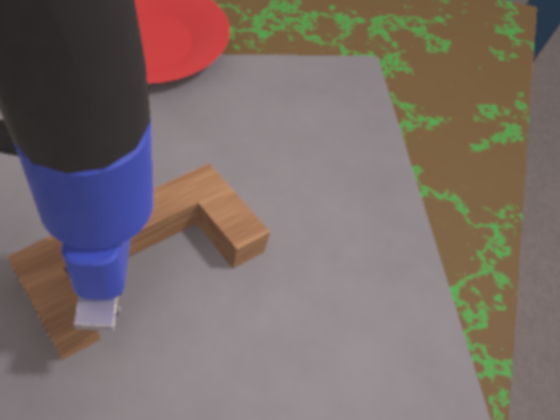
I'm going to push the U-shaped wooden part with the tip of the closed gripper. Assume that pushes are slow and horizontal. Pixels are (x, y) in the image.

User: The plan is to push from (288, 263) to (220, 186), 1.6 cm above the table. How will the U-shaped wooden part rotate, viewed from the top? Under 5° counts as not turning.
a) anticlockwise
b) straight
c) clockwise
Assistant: a
